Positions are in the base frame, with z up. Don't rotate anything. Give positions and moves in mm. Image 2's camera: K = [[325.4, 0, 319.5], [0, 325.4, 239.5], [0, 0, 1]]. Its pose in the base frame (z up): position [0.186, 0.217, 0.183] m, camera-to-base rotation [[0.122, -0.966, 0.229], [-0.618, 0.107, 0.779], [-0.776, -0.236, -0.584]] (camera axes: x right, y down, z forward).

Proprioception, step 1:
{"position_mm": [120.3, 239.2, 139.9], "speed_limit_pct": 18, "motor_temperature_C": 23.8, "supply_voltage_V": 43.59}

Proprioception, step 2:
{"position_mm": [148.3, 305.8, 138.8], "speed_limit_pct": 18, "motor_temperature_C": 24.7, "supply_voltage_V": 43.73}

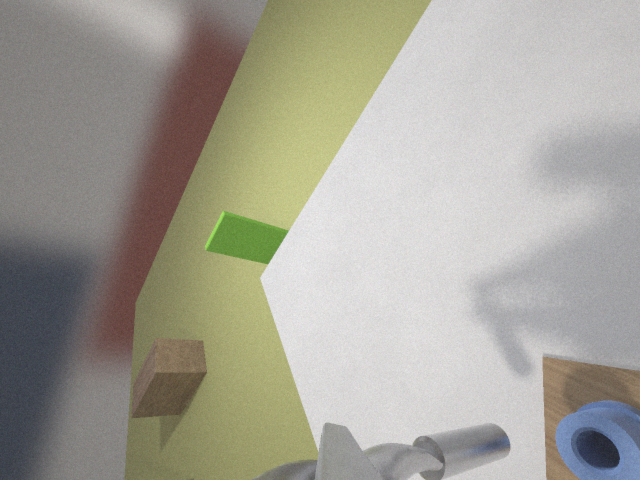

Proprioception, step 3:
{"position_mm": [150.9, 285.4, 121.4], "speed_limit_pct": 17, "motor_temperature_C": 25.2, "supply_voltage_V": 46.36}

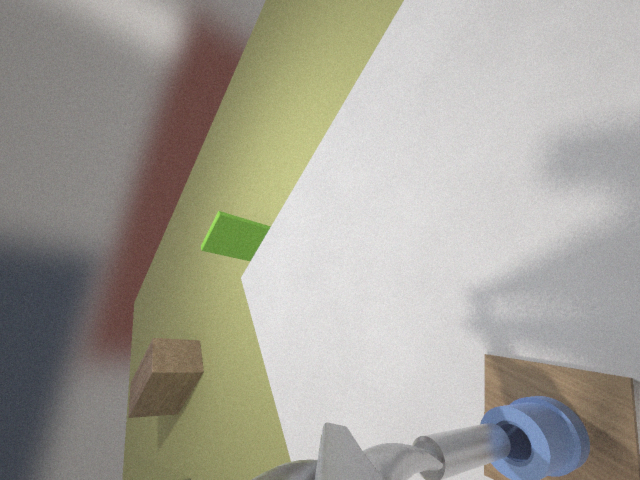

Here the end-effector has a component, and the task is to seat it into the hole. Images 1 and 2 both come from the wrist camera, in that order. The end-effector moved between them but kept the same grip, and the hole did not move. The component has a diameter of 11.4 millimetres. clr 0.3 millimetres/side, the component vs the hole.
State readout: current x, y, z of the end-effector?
[150.9, 285.4, 121.4]

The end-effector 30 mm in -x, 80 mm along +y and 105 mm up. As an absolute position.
[120.9, 365.4, 226.4]

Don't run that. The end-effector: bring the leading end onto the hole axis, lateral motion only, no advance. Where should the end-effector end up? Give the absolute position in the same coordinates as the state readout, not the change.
[151.1, 281.0, 121.4]
